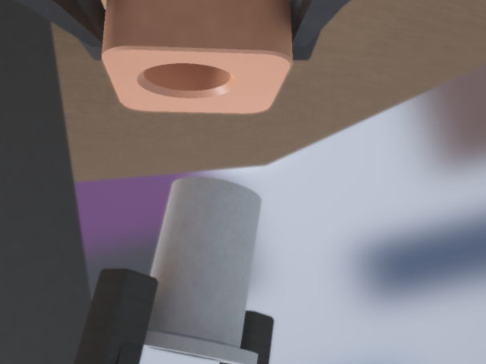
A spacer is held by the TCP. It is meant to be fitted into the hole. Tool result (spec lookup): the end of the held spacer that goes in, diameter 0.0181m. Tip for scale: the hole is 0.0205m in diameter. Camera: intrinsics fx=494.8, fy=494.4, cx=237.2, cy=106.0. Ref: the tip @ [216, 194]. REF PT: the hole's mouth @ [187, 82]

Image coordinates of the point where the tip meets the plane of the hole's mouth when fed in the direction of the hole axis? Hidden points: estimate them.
[217, 63]
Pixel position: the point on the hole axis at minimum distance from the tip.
[183, 201]
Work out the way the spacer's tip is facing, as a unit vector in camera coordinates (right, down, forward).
[0.16, -0.86, 0.47]
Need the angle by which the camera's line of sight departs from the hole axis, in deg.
69.6
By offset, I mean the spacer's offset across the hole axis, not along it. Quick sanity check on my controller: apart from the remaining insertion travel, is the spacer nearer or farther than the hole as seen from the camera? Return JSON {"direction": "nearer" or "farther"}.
{"direction": "nearer"}
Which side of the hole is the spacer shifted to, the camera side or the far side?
The camera side, 11.9 mm.
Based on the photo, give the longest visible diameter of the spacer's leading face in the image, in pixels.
91
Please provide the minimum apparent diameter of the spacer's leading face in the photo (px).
28
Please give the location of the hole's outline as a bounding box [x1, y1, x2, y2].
[143, 65, 230, 96]
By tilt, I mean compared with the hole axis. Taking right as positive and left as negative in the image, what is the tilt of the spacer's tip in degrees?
10.4°
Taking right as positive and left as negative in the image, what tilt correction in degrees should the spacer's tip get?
-10.4°
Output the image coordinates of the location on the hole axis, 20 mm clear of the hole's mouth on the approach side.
[184, 165]
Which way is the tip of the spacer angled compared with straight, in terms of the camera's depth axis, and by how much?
Away from the camera, 10.3°
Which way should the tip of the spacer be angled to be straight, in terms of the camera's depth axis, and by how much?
Toward the camera, 10.3°
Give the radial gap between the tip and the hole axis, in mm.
13.7
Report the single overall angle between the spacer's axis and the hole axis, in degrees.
14.6
